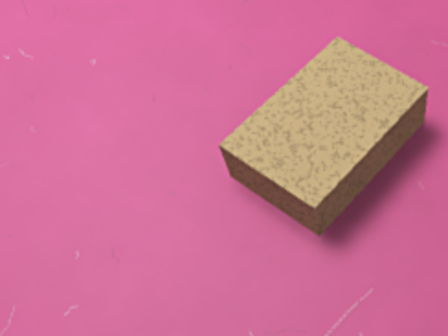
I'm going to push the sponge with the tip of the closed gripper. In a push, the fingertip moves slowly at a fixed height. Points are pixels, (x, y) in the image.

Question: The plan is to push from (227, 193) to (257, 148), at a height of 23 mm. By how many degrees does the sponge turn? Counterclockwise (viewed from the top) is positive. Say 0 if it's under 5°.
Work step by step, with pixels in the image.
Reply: In the image, it goes mostly up.
The center of mass is at (328, 132). Projected to the push's height, it's at (327, 120).
The push's line passes left of the center of mass.
Pushing up, left of the center of mass, turns it clockwise.
Answer: -8
